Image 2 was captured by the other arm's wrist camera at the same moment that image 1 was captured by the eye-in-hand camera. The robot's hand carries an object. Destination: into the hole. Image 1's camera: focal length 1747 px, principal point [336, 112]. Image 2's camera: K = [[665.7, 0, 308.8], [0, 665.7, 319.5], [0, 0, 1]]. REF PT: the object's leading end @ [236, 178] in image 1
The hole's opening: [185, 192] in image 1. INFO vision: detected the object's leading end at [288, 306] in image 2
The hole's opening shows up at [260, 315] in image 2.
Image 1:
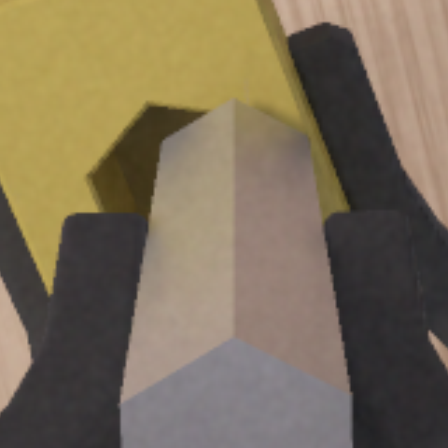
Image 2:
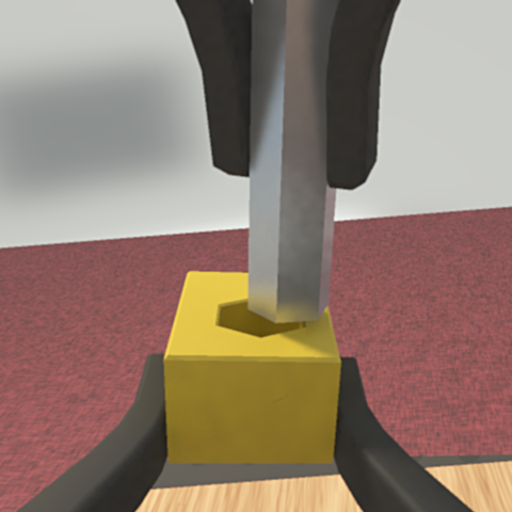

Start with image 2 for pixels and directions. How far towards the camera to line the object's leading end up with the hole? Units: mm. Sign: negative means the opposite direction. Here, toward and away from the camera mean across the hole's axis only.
0.2

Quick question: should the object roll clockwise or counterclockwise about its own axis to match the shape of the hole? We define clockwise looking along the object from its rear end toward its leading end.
counterclockwise

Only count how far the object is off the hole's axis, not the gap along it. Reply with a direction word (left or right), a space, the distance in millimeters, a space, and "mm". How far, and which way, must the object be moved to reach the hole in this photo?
left 5.2 mm
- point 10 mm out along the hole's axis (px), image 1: [182, 223]
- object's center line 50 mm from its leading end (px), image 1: [237, 382]
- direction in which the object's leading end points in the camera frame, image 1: [-0.06, -0.23, 0.97]
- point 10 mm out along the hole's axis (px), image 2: [262, 265]
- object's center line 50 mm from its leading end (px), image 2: [301, 15]
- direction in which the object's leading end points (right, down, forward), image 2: [-0.05, 0.91, 0.42]
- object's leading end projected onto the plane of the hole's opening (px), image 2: [288, 315]
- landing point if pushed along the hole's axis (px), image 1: [236, 173]
